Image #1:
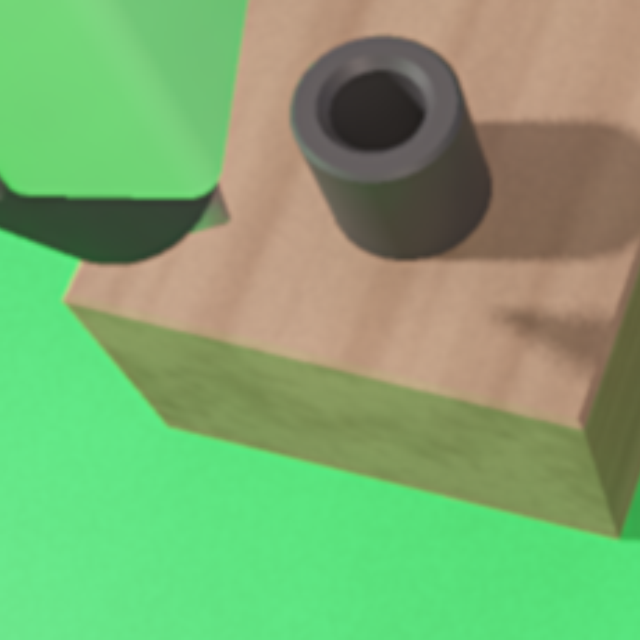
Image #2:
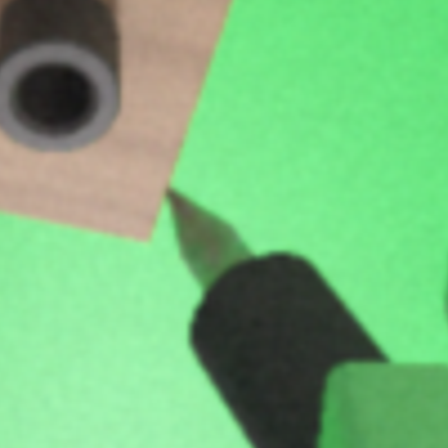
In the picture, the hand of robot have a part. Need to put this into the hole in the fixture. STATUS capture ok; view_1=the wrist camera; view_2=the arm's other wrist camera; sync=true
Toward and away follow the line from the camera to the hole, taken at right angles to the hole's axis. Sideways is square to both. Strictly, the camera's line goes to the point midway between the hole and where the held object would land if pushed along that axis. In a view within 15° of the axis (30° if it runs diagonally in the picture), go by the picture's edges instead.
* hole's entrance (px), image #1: [375, 104]
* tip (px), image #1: [224, 218]
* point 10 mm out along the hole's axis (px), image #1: [337, 12]
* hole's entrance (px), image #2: [54, 99]
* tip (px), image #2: [169, 190]
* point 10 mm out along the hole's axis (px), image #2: [51, 162]
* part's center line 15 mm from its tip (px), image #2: [241, 292]
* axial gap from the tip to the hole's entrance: 2 mm
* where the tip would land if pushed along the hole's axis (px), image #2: [168, 178]
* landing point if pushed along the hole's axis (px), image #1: [233, 233]
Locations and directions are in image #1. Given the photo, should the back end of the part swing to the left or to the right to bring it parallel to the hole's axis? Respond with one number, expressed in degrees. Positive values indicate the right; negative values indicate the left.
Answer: 11
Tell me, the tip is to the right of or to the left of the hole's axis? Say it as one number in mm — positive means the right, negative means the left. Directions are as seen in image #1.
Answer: -13
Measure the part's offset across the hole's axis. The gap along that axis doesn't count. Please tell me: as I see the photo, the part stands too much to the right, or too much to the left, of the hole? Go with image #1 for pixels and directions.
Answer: Too much to the left
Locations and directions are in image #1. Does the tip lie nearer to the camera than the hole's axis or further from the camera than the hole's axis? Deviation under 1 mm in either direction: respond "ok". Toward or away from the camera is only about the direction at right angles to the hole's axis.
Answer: nearer
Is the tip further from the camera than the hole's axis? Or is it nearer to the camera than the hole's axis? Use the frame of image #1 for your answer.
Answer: nearer
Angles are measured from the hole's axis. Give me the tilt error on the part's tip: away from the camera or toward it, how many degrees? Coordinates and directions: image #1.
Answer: Away from the camera, 18°
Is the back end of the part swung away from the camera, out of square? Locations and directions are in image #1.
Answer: No
